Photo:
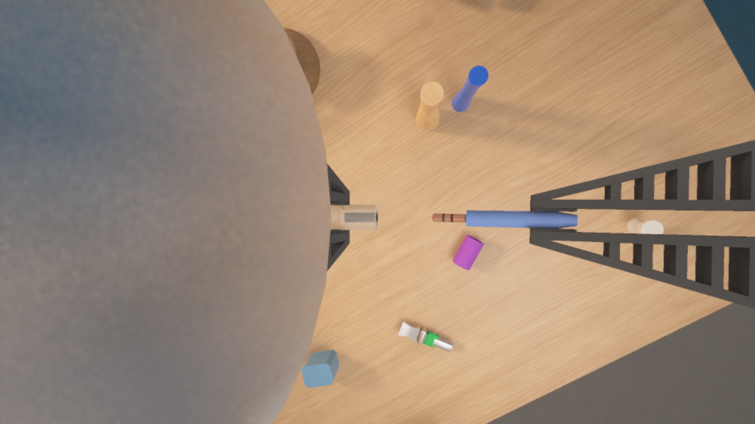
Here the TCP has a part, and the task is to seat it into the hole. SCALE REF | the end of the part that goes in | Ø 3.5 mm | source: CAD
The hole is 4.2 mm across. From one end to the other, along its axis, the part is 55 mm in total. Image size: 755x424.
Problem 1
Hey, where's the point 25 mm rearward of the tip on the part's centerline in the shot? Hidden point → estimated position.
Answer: (494, 218)

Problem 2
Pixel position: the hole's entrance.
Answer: (376, 217)

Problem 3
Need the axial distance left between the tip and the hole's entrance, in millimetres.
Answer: 23.9

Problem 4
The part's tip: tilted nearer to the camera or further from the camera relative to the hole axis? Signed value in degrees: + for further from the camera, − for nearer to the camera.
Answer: 7.6

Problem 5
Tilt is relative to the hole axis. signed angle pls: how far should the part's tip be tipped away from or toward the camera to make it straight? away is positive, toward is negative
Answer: -7.6°

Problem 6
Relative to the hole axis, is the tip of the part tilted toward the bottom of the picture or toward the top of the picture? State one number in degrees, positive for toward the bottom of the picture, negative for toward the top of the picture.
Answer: -1.1

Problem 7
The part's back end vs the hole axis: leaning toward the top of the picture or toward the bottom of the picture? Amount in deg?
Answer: 1.1° down

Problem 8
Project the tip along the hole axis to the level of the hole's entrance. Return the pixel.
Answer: (376, 217)

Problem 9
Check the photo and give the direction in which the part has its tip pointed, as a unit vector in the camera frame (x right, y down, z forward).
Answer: [-0.95, -0.02, 0.31]

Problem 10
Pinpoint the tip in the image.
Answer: (432, 217)

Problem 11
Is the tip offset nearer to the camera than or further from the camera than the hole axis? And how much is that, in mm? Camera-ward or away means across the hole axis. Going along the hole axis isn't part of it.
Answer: Unclear from this view: somewhere between 2.0 mm nearer and 9.0 mm further. I'd look again from closer, or from another side.
